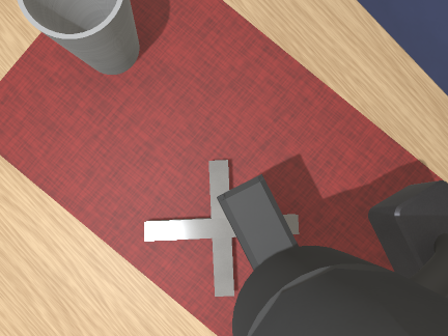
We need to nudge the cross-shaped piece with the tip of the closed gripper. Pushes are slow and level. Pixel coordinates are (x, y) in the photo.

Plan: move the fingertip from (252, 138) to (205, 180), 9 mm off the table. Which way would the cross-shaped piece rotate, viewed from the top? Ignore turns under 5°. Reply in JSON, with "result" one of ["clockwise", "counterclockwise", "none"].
{"result": "counterclockwise"}
